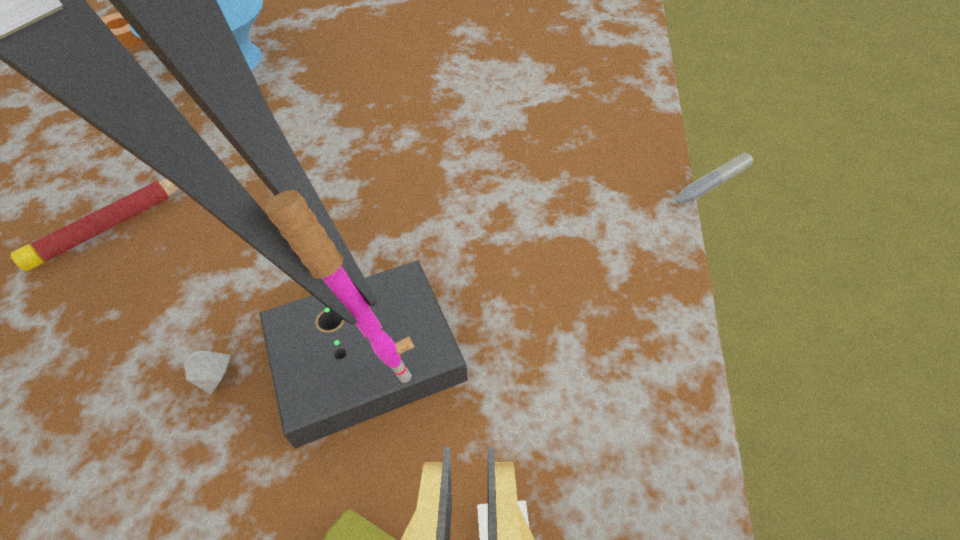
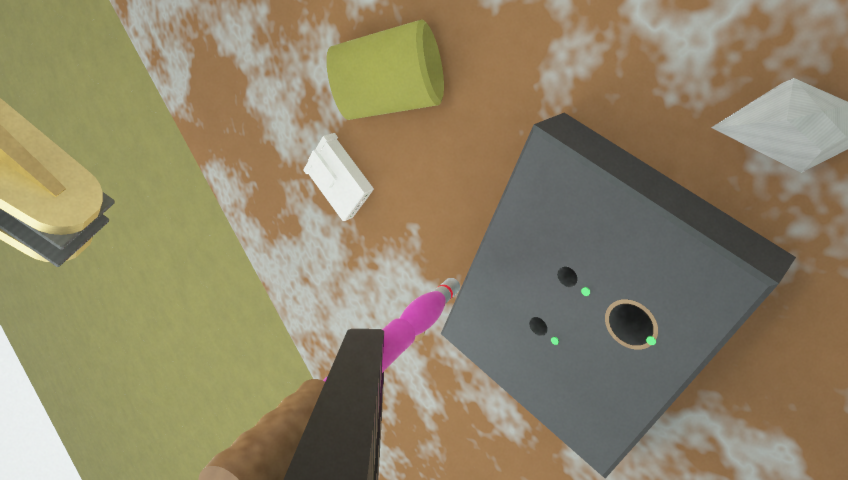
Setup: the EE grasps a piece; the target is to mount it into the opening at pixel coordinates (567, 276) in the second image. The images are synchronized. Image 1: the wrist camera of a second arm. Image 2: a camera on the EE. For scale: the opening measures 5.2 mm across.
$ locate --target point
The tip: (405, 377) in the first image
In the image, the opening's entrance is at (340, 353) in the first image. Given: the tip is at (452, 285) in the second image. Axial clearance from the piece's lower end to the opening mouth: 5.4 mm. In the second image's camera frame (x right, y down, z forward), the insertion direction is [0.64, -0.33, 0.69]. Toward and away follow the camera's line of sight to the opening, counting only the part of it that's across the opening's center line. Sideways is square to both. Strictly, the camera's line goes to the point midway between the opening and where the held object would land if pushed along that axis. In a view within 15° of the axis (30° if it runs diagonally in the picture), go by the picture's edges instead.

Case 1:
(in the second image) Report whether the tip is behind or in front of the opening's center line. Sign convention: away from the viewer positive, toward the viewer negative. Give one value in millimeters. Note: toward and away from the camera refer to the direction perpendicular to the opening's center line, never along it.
28
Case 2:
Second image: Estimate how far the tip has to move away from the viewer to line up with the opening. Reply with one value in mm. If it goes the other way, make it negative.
-28
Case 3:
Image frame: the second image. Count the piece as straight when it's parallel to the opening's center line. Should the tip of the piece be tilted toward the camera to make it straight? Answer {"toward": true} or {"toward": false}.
{"toward": true}
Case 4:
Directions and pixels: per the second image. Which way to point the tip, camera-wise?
Toward the camera.
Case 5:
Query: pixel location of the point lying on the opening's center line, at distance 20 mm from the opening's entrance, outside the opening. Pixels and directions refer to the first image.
(327, 326)
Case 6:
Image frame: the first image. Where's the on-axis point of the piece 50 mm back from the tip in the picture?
(345, 291)
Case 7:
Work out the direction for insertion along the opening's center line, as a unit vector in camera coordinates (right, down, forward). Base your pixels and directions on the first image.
[0.03, 0.63, 0.78]
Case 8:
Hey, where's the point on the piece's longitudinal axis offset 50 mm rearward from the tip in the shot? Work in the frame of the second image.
(356, 374)
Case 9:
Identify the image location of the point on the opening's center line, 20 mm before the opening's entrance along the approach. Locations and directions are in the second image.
(521, 311)
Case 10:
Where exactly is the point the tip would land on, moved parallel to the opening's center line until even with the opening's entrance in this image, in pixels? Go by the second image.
(464, 277)
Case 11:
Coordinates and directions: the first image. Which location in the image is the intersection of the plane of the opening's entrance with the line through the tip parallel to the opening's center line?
(407, 384)
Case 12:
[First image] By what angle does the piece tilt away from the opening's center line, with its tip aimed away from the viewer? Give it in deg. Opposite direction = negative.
-12
